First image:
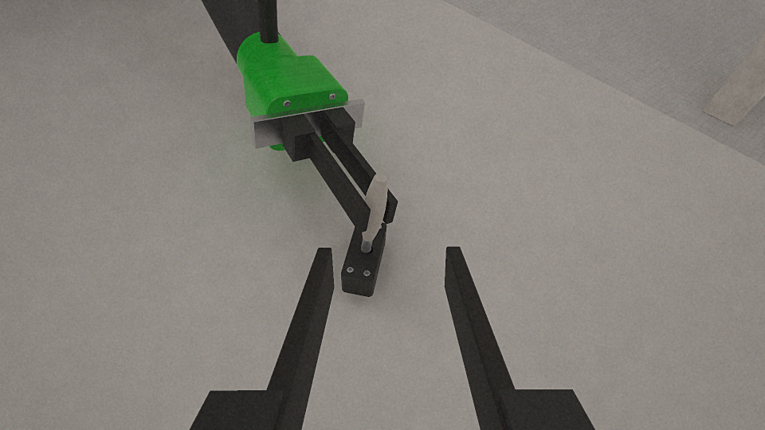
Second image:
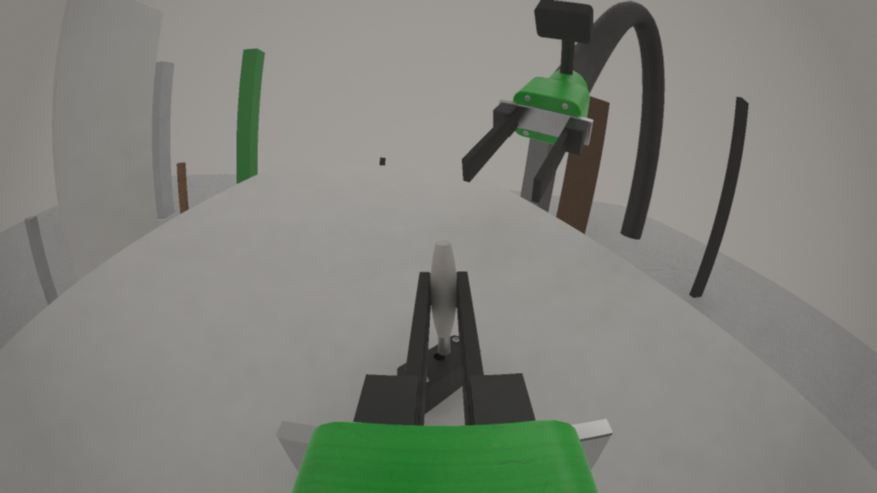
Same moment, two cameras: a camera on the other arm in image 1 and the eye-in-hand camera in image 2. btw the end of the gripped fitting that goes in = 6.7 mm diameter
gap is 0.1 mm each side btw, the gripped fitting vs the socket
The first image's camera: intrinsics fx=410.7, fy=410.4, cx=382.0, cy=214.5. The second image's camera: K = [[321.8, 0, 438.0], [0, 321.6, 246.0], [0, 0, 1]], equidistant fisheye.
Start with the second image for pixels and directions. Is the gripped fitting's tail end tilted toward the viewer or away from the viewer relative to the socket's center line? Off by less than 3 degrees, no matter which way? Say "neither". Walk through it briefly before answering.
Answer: If it were straight, the gripped fitting would be seen about 51° from end-on
It's seen about 50° from end-on
Its tail end leans 51 - 50 = 1° toward the viewer, so its tip points away from the viewer
=> neither
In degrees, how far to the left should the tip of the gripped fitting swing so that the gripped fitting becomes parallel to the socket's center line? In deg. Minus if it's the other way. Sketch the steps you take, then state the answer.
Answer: Tip at (444,351)
50 mm back along its center line: (443,271)
If it were straight, that would be at (456,271)
The difference has a component of 13.3 px to the left
At about 2.07 px/mm, that's 13.3 / 2.07 = 6.4 mm
Its tail end leans asin(6.4 / 50) = 7° that way, so its tip points to the right
=> 7
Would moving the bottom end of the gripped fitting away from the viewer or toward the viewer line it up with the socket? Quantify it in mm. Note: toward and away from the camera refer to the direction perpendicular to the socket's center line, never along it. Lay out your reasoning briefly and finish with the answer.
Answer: The second image: tip at (444,351), socket at (439,356)
The first image: tip at (365,249), socket at (368,249)
Let g be the gap along the axis, d the offset away from the second image's camera, and s the offset to the right in the second image
s ≈ 2.2 mm
In the second image it looks 3.1 mm out along the axis: 0.77 g + 0.64 d = 3.1
In the first image it looks 0.2 mm out along the axis: 0.57 g - 0.75 d - 0.34 s = 0.2
Solving: g = 3.1 mm, d = 1.1 mm
=> toward, 1.1 mm
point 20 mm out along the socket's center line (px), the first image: (368,231)
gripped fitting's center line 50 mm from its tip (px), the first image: (376,196)
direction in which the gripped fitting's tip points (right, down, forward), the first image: [-0.16, 0.68, 0.72]
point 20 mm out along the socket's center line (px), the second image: (443,328)
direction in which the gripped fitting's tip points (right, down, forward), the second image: [0.01, 0.93, 0.36]
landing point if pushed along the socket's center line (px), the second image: (443,356)
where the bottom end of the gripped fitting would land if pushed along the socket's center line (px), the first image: (365,251)
